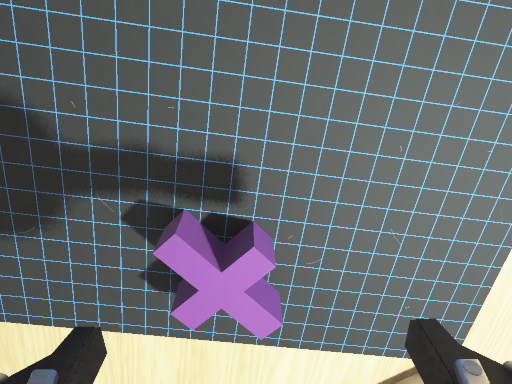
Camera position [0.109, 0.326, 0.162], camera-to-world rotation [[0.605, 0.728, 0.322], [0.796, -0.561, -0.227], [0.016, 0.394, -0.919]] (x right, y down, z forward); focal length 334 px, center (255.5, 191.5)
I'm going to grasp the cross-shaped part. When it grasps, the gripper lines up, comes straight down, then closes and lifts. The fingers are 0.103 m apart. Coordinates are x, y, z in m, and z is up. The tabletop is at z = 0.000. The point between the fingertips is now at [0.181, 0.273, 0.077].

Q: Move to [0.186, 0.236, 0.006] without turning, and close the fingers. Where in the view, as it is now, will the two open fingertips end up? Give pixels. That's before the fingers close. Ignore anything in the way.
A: [116, 274] and [298, 269]

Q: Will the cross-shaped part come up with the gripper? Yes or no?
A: Yes

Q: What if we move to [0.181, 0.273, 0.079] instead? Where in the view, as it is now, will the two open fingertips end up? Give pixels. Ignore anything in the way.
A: [102, 343] and [408, 336]

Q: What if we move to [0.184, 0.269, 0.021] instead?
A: [149, 257] and [355, 252]
